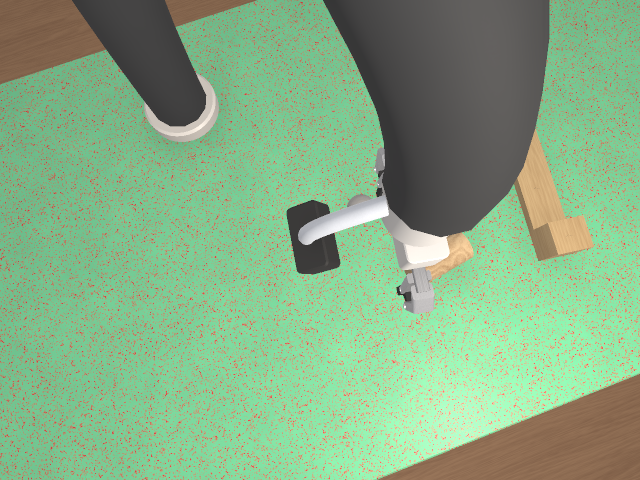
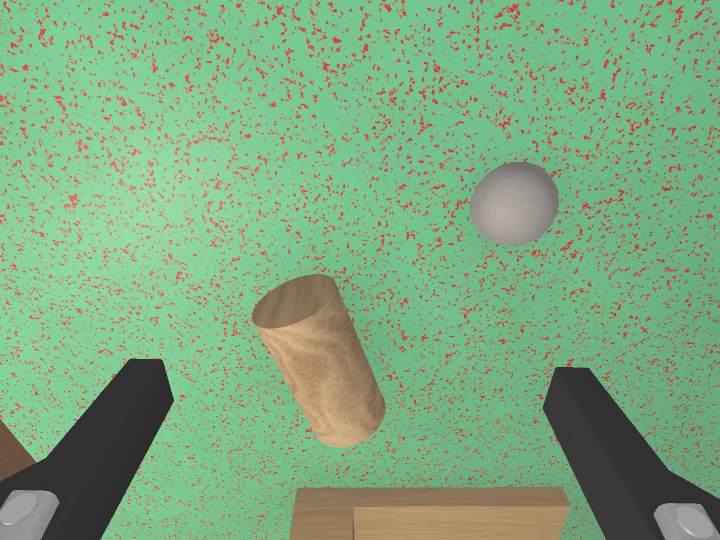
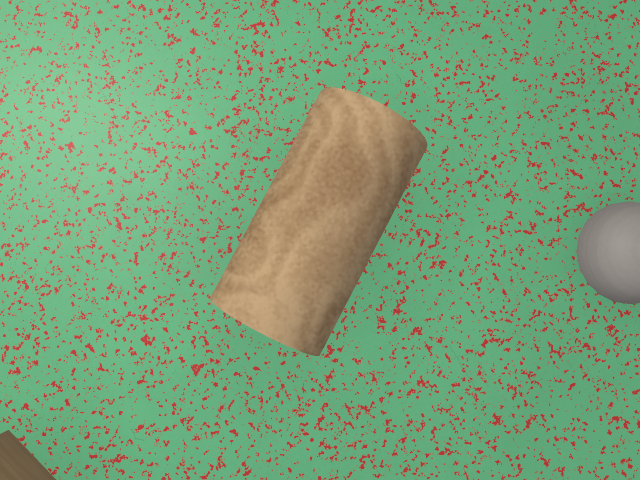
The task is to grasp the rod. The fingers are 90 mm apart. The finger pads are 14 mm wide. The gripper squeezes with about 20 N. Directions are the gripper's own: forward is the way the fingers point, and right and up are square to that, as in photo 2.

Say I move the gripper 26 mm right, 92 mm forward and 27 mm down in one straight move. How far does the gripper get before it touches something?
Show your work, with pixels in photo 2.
Path of the gripper's tip: [358, 385] to [416, 285]
Height above the table: 93 mm to 2 mm
After 67 mm, a finger hits the rod at [285, 326].
Answer: About 67 mm
